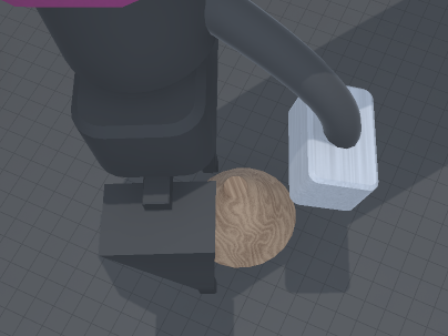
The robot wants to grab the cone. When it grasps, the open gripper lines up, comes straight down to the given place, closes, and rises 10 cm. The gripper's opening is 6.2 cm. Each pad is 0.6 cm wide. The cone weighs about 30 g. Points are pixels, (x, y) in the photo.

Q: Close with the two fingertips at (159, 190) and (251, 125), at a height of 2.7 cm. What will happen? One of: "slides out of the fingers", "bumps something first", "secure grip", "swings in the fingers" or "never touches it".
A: never touches it
